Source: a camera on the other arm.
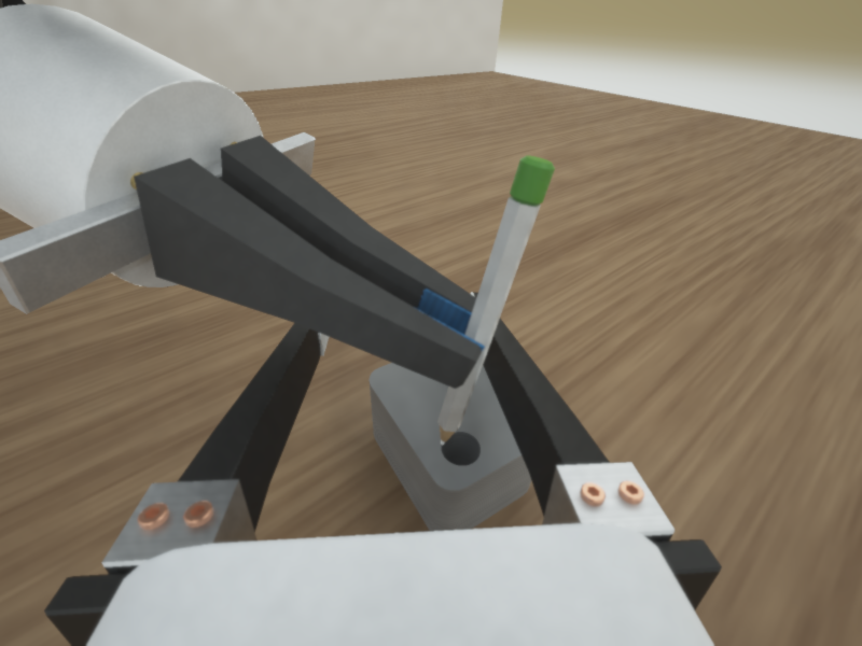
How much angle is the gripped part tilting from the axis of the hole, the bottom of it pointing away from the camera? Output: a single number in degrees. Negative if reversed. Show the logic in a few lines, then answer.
Bottom at [442, 444]
50 mm back along its center line: [482, 325]
If it were straight, that would be at [452, 333]
The difference has a component of 14.2 px farther from the camera
At about 2.29 px/mm, that's 14.2 / 2.29 = 6.2 mm
Its back end leans asin(6.2 / 50) = 7° that way, so its bottom points closer to the camera
So: -7

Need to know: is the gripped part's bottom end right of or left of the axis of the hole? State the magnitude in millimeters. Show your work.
Bottom at [442, 444], hole at [460, 448]
Gap along the axis ≈ 2.9 mm
Pushed straight in, it lands at [441, 449]
Its miss has a component of 18.9 px left
Scale that way ≈ 2.86 px/mm
Offset = 18.9 / 2.86 = 6.6 mm
So: Left, 6.6 mm

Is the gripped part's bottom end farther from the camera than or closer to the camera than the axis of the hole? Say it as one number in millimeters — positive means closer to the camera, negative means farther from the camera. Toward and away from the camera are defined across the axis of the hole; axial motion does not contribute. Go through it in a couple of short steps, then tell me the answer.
Bottom at [442, 444], hole at [460, 448]
Gap along the axis ≈ 2.9 mm
Pushed straight in, it lands at [441, 449]
Its miss has a component of 3.6 px closer to the camera
Scale that way ≈ 2.45 px/mm
Offset = 3.6 / 2.45 = 1.5 mm
So: 1.5

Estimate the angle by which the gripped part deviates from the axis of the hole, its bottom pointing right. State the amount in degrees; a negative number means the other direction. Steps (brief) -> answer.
Bottom at [442, 444]
50 mm back along its center line: [482, 325]
If it were straight, that would be at [452, 333]
The difference has a component of 29.3 px right
At about 3.65 px/mm, that's 29.3 / 3.65 = 8.0 mm
Its back end leans asin(8.0 / 50) = 9° that way, so its bottom points left
So: -9
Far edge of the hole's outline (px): [462, 431]
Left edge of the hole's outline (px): [441, 445]
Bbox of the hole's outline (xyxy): [441, 431, 480, 465]
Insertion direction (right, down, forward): [-0.04, 0.78, 0.62]
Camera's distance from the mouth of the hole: 15.0 cm
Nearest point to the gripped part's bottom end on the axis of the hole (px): [461, 443]
